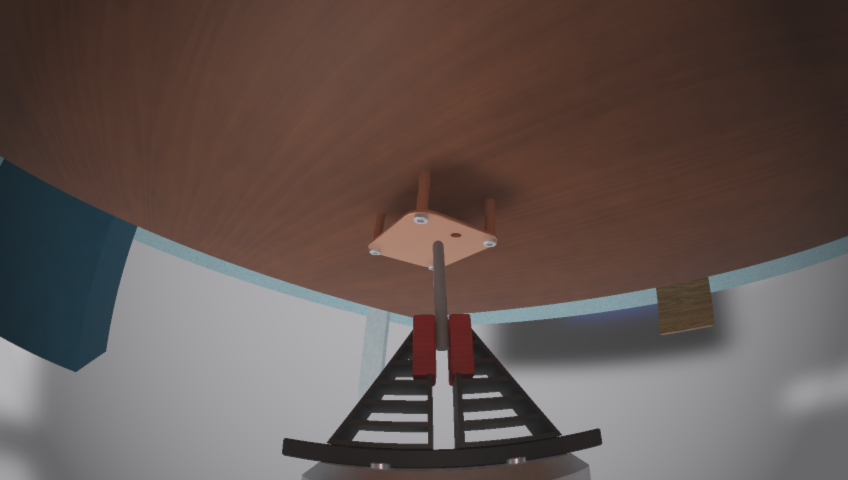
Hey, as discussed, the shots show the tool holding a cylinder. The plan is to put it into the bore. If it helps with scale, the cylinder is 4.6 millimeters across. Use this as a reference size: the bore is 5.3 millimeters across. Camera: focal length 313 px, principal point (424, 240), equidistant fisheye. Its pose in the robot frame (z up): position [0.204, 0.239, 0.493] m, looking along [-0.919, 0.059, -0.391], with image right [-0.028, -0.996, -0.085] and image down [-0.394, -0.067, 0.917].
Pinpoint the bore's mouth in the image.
(455, 235)
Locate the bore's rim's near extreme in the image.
(456, 232)
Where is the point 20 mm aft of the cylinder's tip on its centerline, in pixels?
(439, 282)
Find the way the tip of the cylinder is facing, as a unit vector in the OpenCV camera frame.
[-0.01, -0.76, 0.65]
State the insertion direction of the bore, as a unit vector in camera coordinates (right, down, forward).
[0.08, -0.92, 0.39]
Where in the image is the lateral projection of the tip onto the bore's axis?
(455, 253)
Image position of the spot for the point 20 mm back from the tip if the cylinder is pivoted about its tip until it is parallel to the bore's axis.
(434, 288)
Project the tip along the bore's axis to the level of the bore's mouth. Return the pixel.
(439, 222)
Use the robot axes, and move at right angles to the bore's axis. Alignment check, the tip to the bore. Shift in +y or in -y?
-y
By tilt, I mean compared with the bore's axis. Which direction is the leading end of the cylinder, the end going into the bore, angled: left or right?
left
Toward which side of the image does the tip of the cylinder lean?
Left
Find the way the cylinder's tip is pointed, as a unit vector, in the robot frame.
[-0.30, 0.10, -0.95]
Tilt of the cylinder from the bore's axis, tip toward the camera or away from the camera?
Away
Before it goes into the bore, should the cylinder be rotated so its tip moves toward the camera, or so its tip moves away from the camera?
It should be rotated so its tip moves toward the camera.
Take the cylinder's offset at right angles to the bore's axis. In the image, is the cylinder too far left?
Yes
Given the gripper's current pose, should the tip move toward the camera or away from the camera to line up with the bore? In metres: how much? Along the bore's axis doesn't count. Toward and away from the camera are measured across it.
Away, 0.0125 m
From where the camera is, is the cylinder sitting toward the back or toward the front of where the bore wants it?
front
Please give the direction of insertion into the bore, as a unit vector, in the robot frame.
[0.00, 0.00, -1.00]
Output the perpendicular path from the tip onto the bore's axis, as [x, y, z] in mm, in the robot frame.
[-12.3, -7.9, 0.0]
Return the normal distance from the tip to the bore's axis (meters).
0.0147 m
